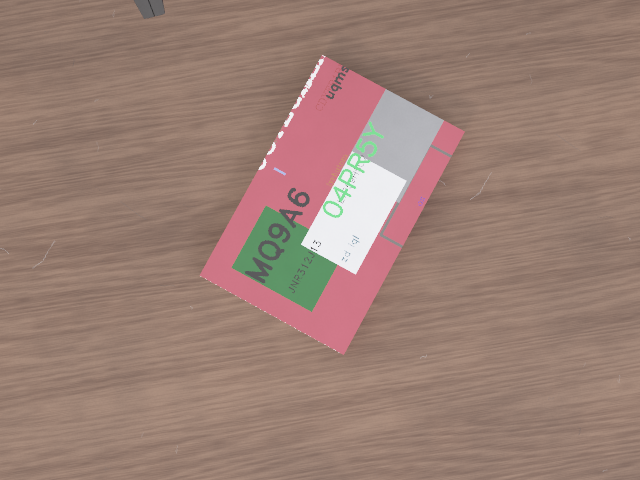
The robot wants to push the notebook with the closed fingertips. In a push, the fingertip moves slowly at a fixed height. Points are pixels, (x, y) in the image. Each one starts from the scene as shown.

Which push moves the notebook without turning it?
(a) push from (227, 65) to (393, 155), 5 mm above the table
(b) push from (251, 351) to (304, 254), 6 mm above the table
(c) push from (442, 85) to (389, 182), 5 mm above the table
(b)

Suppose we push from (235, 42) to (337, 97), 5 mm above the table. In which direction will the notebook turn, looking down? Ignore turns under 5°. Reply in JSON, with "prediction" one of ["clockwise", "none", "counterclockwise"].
{"prediction": "clockwise"}

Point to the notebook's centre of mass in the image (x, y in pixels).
(332, 204)

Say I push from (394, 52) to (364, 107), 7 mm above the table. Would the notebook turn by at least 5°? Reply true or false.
false

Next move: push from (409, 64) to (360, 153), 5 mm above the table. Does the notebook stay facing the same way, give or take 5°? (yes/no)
yes

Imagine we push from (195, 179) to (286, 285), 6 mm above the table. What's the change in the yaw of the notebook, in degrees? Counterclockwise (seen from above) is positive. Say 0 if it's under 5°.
30

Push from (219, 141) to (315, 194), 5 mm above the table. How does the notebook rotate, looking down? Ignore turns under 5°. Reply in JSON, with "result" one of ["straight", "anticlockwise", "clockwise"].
{"result": "straight"}

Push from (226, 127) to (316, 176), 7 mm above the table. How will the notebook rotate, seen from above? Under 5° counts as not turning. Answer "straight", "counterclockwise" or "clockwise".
clockwise

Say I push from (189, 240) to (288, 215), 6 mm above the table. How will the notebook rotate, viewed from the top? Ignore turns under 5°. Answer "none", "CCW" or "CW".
CCW

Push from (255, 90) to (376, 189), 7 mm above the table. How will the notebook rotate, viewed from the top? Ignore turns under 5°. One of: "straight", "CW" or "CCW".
CW
